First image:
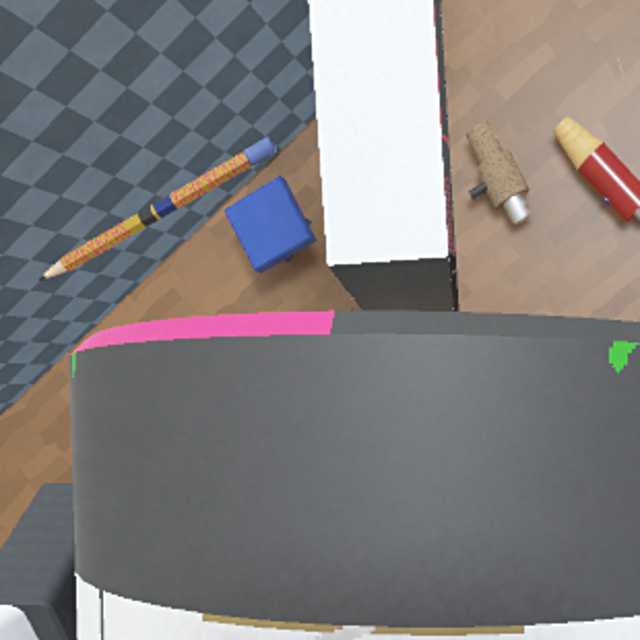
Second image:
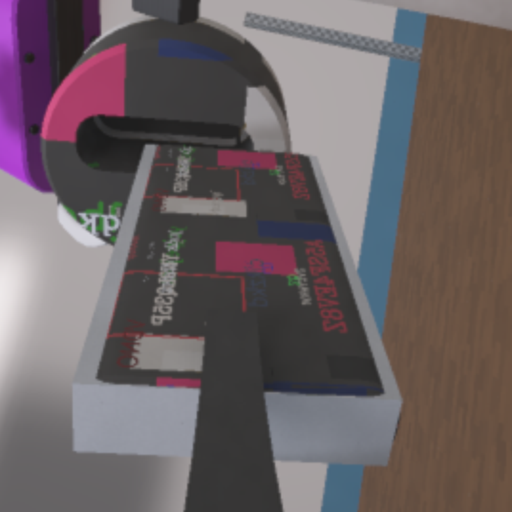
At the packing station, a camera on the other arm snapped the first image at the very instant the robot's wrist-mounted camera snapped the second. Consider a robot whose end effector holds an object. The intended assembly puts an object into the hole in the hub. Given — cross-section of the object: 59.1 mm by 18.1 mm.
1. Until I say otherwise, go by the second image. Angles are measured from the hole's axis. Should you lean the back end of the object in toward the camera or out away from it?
away

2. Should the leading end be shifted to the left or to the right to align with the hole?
left

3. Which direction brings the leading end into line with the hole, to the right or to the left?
left
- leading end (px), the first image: [405, 301]
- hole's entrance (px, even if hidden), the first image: [383, 356]
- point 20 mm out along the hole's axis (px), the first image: [384, 210]
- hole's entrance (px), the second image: [164, 148]
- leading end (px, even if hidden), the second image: [231, 171]
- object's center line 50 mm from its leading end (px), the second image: [233, 253]
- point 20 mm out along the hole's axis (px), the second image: [157, 176]
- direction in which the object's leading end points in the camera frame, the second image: [-0.01, -0.36, 0.93]
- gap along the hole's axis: 11.4 mm
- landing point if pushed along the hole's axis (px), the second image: [231, 155]
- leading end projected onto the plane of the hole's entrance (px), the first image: [404, 369]

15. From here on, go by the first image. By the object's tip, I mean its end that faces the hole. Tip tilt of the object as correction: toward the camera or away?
As correction, the tip should be tilted 2° away from the camera.

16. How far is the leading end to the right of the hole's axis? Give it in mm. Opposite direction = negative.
3.3
